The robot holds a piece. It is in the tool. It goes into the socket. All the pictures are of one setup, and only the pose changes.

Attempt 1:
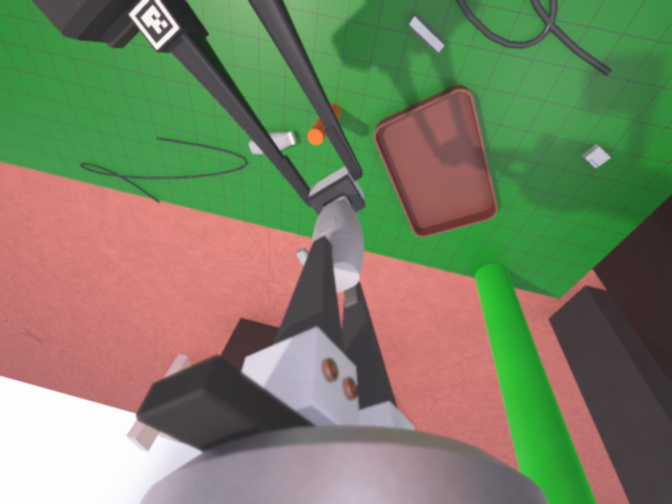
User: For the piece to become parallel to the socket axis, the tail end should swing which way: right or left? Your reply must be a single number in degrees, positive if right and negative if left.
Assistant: 0.1
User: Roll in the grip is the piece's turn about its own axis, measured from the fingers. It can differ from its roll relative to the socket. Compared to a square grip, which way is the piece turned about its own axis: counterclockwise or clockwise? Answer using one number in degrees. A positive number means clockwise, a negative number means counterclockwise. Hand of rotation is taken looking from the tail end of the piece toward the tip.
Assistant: 0.0
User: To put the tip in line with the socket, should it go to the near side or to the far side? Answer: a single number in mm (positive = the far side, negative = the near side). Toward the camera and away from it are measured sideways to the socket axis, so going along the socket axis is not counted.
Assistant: -0.1
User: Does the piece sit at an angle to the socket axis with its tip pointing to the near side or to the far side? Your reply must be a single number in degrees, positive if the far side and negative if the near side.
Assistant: 0.0
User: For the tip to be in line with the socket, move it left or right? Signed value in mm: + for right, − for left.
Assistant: 0.1

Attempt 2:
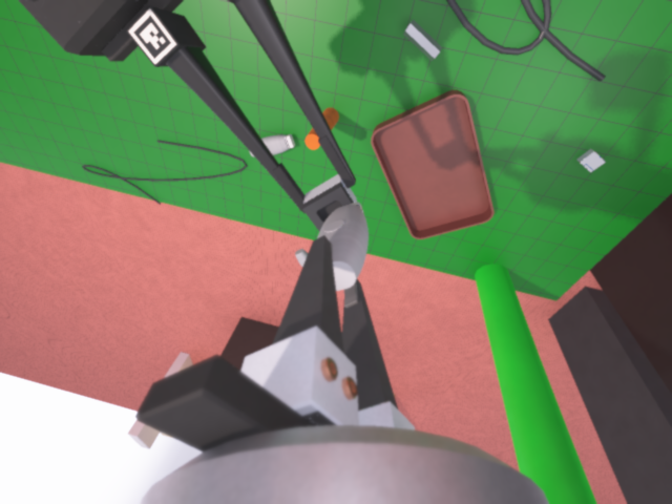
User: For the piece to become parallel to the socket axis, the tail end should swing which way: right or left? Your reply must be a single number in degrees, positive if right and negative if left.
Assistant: 7.6
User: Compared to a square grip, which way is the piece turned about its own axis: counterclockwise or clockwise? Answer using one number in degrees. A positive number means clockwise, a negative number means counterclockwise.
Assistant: 8.4
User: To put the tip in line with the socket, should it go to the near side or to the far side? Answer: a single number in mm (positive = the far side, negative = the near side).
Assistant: 3.0
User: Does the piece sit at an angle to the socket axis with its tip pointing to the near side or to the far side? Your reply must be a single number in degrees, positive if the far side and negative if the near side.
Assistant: 3.0
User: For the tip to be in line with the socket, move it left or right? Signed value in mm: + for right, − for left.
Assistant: -11.6

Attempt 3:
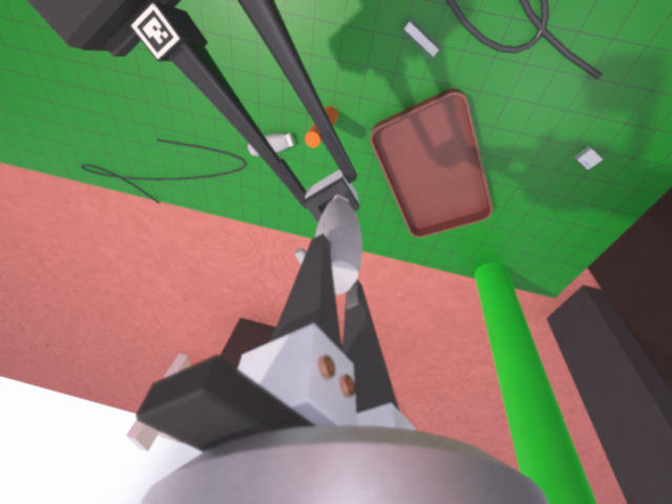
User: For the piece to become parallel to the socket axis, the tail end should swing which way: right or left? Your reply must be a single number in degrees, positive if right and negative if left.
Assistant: 0.0
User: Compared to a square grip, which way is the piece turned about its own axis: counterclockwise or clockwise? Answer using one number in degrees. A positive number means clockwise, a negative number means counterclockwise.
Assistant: -30.2
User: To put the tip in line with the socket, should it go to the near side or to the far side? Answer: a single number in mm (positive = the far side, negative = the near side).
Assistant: 3.5
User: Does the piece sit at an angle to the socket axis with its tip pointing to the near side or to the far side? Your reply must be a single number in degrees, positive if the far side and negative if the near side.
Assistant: 0.0
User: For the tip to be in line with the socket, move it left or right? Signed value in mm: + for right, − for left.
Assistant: -3.0

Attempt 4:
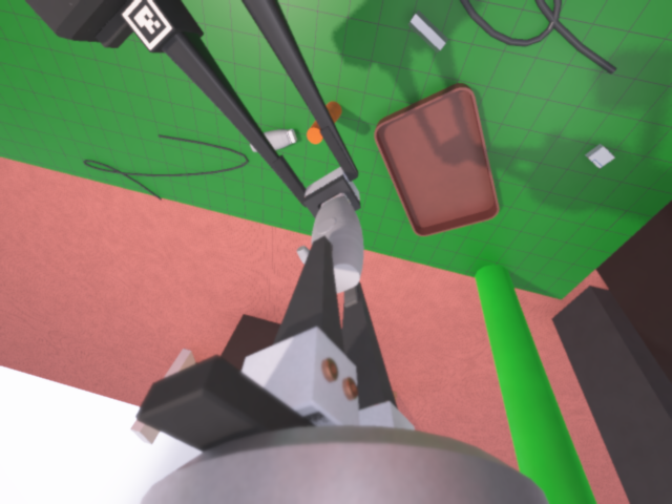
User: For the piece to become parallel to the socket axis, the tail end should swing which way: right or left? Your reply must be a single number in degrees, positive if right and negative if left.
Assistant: -1.7
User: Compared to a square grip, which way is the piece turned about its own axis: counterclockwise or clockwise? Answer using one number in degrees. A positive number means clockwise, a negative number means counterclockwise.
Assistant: 0.5
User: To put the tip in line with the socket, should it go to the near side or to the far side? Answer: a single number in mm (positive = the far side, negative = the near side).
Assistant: 2.5
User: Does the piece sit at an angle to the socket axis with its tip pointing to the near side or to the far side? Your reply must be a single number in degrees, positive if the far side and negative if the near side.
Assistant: -1.9
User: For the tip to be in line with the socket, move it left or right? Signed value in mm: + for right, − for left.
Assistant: -2.1

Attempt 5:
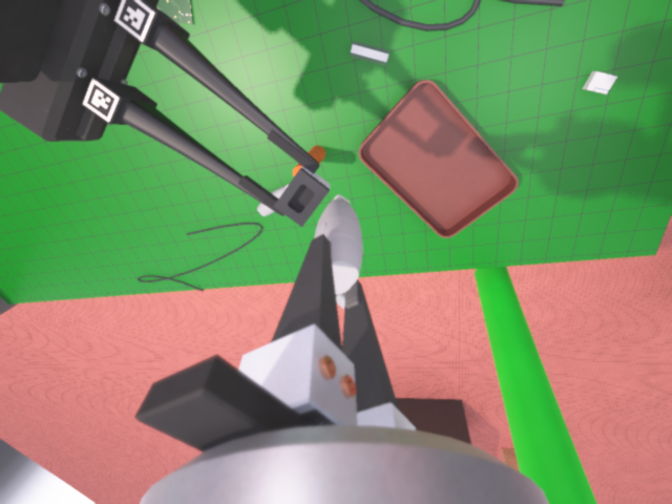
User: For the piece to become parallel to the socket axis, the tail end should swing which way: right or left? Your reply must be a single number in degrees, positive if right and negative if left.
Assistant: -1.1
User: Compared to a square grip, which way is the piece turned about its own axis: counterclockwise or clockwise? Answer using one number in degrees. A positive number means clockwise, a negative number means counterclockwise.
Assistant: -25.3
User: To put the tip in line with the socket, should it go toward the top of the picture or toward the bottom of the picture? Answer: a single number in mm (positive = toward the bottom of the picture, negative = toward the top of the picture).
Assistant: -4.6
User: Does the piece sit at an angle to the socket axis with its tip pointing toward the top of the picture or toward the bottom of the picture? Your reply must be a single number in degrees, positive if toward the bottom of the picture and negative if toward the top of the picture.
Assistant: -12.2
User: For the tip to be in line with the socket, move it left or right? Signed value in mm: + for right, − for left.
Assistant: -21.6

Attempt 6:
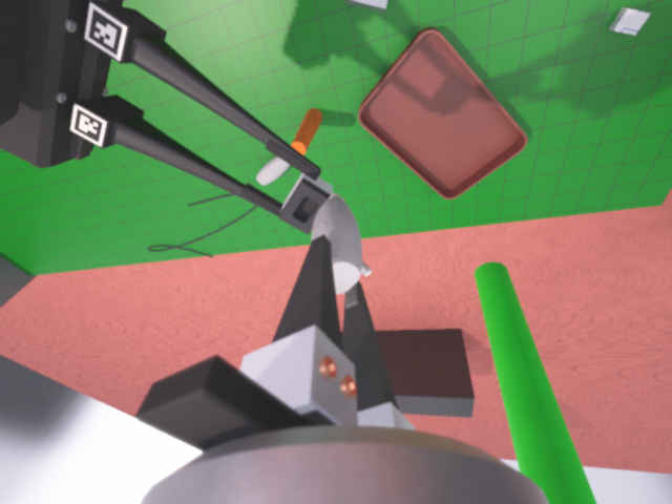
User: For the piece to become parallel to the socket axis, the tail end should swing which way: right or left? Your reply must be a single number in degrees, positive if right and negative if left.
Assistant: -3.3
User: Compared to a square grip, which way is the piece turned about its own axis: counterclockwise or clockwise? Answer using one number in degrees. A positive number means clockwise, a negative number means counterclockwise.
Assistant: -20.0
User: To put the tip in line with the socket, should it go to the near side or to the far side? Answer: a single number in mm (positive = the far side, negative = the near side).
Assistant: 5.3
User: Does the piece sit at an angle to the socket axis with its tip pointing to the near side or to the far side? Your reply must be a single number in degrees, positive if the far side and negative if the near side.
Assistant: -0.9
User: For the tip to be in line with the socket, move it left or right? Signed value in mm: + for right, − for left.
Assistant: -15.5

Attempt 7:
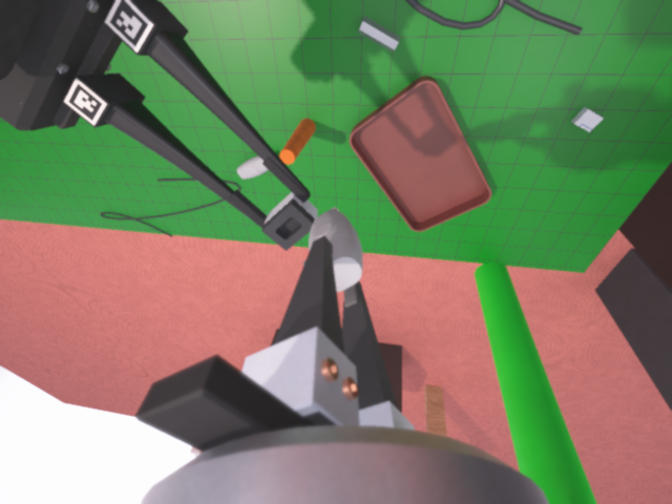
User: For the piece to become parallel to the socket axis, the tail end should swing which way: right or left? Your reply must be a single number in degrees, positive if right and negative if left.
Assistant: -3.8
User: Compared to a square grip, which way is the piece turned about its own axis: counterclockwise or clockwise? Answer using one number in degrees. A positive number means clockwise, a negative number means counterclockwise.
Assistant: 0.3
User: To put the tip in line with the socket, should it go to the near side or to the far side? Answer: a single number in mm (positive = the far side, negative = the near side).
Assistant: 13.2
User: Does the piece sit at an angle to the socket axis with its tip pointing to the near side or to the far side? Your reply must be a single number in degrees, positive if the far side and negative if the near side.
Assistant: 8.6
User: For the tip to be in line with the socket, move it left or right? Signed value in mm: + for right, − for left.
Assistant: -23.5
